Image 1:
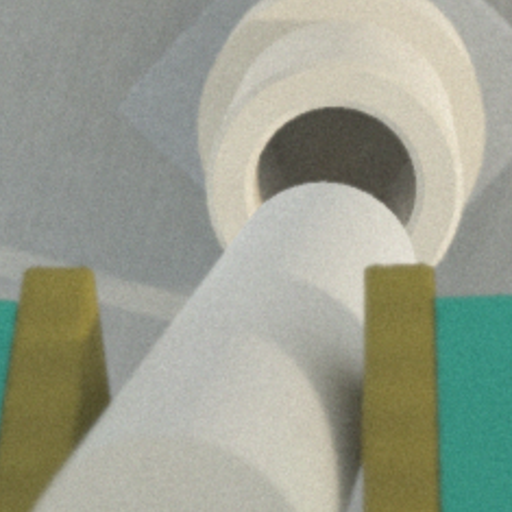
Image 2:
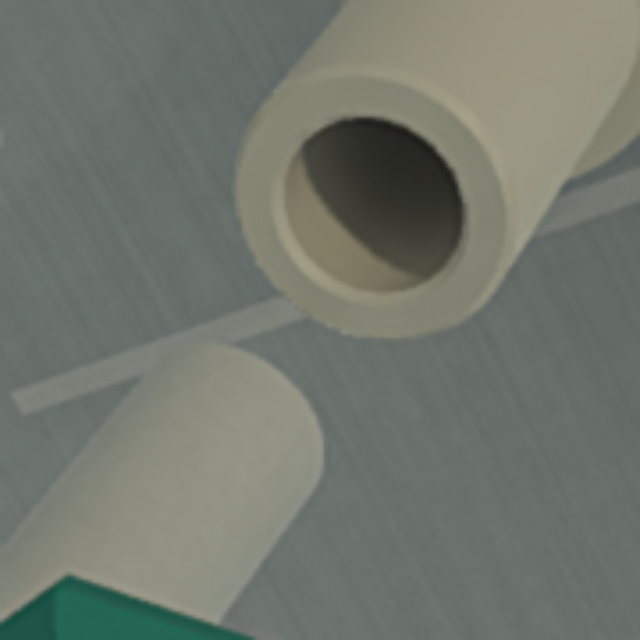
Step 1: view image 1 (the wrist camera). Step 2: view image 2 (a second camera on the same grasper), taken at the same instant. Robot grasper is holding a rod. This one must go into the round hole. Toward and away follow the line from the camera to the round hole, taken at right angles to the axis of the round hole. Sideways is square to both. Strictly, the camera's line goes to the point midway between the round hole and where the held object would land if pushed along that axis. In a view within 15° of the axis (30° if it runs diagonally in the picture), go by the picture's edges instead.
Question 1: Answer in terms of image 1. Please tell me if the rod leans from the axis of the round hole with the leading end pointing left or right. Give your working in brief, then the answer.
Leading end at (324, 273)
30 mm back along its center line: (227, 463)
If it were straight, that would be at (301, 466)
The difference has a component of 74.5 px left
At about 30.21 px/mm, that's 74.5 / 30.21 = 2.5 mm
Its rear end leans asin(2.5 / 30) = 5° that way, so its leading end points right
So: right

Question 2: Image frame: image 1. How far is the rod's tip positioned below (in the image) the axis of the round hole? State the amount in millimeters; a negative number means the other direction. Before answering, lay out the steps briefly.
Leading end at (324, 273), round hole at (334, 188)
Gap along the axis ≈ 17.8 mm
Pushed straight in, it lands at (332, 202)
Its miss has a component of 13.9 px down in the image
Scale that way ≈ 18.42 px/mm
Offset = 13.9 / 18.42 = 0.8 mm
So: +0.8
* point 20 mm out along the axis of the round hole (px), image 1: (325, 267)
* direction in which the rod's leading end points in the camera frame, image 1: [0.08, -0.18, 0.98]
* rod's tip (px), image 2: (230, 431)
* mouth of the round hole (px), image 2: (368, 212)
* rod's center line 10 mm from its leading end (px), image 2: (119, 575)
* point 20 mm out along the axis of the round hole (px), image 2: (199, 445)
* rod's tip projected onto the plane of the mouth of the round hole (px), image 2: (377, 225)
